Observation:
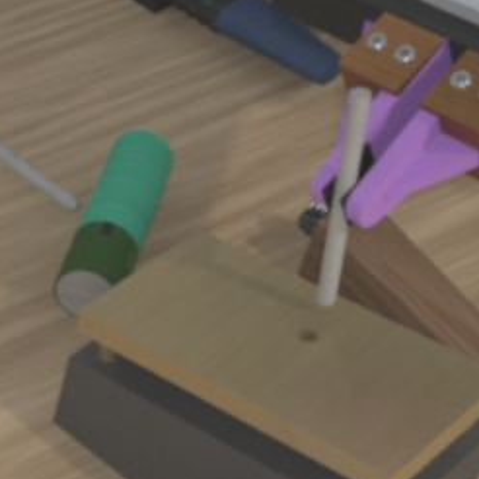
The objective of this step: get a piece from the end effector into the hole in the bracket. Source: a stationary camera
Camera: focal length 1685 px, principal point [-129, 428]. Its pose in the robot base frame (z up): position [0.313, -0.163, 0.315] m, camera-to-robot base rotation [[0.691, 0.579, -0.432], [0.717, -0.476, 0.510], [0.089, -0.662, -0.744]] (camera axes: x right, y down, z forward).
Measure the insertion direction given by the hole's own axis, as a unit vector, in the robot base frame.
[0.18, 0.00, -0.98]

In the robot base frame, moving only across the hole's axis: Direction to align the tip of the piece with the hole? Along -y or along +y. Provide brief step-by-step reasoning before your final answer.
Move right ≈ -2.7 mm, along [0.86, 0.49, 0.16]
Move farther from the camera ≈ -9.5 mm, along [-0.48, 0.87, -0.09]
y: -2.7 × 0.49 + -9.5 × 0.87 = -9.6 mm
Final answer: -y

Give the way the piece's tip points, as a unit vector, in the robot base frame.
[0.18, 0.00, -0.98]

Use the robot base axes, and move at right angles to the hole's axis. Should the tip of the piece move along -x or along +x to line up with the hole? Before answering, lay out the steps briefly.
Move right ≈ -2.7 mm, along [0.86, 0.49, 0.16]
Move farther from the camera ≈ -9.5 mm, along [-0.48, 0.87, -0.09]
x: -2.7 × 0.86 + -9.5 × -0.48 = 2.2 mm
Final answer: +x

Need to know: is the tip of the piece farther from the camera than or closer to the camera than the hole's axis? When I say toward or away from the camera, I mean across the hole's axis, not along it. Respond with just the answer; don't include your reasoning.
Farther

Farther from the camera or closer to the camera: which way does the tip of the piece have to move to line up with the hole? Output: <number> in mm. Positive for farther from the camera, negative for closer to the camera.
-9.5
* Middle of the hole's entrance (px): [307, 335]
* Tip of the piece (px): [325, 304]
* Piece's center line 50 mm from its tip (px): [356, 118]
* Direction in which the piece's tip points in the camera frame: [0.04, 0.76, 0.65]
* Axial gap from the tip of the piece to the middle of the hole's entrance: 2.6 mm
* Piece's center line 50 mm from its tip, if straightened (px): [356, 118]
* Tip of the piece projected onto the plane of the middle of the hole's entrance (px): [323, 313]
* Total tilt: 0°
